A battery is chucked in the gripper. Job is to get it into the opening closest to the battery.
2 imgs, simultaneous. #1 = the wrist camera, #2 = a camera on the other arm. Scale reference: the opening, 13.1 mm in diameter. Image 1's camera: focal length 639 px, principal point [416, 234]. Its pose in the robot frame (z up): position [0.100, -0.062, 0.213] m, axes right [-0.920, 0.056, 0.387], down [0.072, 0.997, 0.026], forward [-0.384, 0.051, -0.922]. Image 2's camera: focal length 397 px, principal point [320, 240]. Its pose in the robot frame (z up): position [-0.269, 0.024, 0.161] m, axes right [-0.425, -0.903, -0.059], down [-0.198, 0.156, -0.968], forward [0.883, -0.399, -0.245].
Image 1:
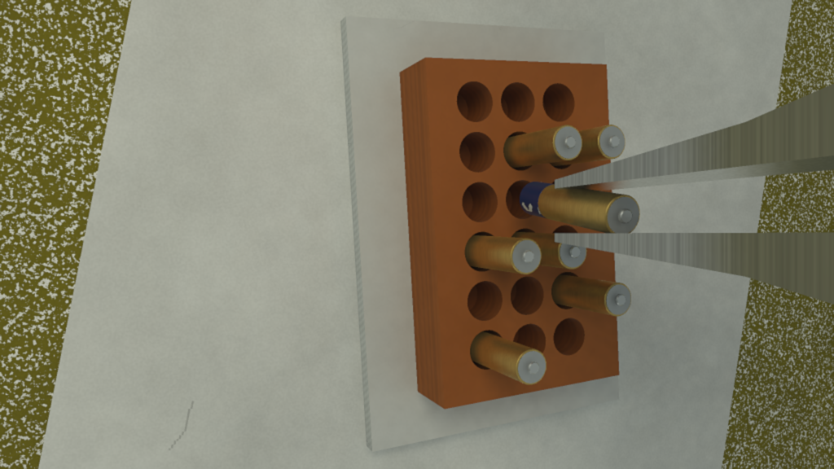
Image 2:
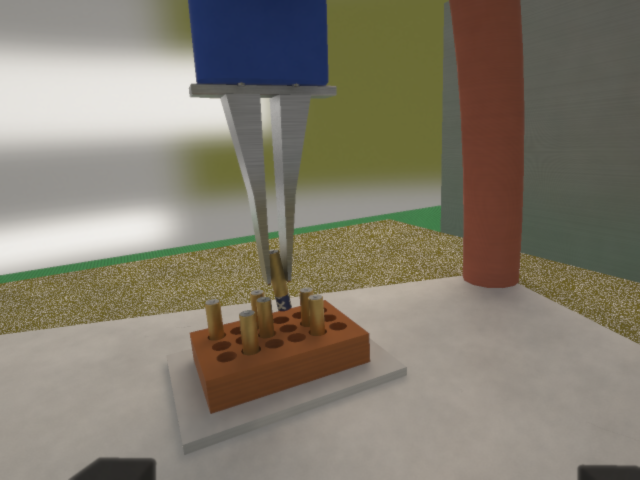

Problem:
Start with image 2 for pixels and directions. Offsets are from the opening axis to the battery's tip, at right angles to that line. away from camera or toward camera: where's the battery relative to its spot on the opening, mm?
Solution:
away from camera, 4.5 mm

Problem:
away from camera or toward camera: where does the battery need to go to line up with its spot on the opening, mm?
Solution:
toward camera, 4.5 mm

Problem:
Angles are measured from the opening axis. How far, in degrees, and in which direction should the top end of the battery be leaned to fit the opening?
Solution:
8° to the right

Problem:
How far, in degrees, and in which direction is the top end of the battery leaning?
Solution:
8° to the left
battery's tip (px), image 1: [533, 198]
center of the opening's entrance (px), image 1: [522, 199]
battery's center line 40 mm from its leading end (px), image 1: [613, 213]
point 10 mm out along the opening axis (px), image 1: [539, 198]
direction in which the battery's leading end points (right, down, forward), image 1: [-0.34, -0.15, 0.93]
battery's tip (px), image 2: [285, 308]
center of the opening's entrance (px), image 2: [288, 328]
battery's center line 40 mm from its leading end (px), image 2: [272, 257]
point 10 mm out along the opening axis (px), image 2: [287, 315]
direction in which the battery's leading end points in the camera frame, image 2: [0.19, 0.95, 0.24]
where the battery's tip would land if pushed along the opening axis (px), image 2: [286, 325]
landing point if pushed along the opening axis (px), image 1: [510, 199]

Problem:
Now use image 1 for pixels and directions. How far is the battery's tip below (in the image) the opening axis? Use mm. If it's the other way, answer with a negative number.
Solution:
-0.3
